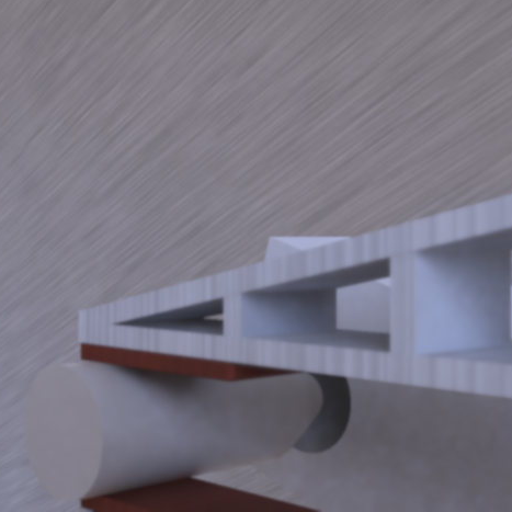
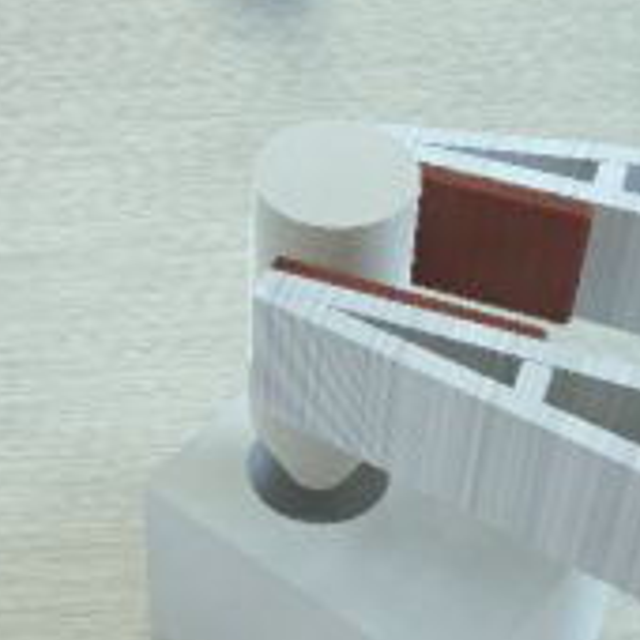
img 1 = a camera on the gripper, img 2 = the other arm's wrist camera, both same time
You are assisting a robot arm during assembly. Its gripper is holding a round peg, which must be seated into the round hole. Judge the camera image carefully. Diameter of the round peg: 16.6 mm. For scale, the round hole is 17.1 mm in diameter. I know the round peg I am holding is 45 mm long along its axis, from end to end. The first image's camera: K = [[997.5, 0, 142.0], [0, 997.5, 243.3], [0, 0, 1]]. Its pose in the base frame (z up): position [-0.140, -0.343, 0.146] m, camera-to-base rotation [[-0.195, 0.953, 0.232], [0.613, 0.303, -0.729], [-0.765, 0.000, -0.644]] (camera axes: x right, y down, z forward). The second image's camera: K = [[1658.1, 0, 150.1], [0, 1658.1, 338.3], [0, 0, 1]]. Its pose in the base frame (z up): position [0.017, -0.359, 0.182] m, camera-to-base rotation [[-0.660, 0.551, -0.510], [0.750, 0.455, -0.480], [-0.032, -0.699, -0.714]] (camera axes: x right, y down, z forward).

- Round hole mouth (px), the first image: [305, 396]
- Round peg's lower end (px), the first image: [304, 396]
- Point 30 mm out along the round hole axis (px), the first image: [156, 418]
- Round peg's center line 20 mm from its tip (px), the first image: [209, 410]
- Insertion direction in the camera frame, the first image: [0.77, 0.00, 0.64]
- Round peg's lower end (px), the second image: [317, 466]
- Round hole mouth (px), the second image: [318, 467]
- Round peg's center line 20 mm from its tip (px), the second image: [325, 348]
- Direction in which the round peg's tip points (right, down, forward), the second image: [0.03, 0.70, 0.71]
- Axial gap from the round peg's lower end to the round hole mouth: 0.1 mm
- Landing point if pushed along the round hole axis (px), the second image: [317, 466]
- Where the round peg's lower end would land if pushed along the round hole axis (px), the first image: [305, 396]
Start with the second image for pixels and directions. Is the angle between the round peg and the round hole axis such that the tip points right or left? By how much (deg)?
0 degrees
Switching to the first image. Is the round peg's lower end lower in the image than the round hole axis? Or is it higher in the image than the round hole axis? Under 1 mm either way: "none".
none
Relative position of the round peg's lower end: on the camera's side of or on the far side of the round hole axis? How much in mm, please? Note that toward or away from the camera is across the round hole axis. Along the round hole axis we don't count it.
0.1 mm to the far side
